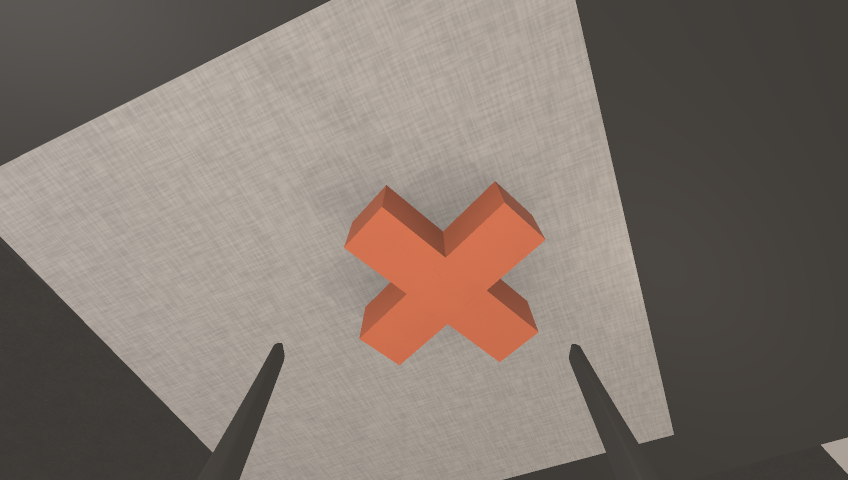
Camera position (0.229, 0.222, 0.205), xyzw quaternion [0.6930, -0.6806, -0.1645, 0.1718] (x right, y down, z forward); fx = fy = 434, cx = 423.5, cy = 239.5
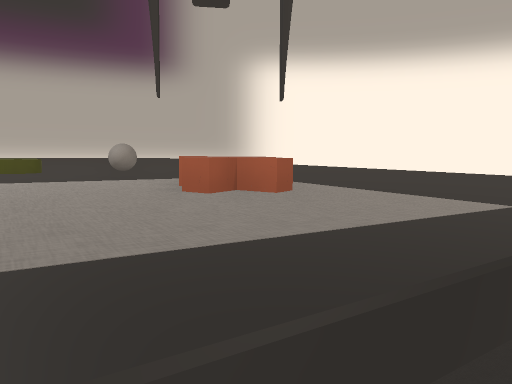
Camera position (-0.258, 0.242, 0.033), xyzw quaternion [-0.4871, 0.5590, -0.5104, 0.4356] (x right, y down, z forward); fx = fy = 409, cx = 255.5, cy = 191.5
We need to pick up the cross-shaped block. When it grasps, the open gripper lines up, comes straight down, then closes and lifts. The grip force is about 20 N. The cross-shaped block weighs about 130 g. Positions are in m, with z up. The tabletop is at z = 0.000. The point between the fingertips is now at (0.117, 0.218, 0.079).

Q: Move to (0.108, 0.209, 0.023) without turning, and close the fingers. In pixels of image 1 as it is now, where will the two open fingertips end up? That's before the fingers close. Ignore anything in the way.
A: (336, 286) and (552, 287)

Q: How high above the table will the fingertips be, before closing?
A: 0.023 m

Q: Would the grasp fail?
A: No.

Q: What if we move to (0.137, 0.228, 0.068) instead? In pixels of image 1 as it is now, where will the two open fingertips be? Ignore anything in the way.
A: (260, 287) and (545, 289)

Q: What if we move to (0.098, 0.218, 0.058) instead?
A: (303, 349) and (547, 350)
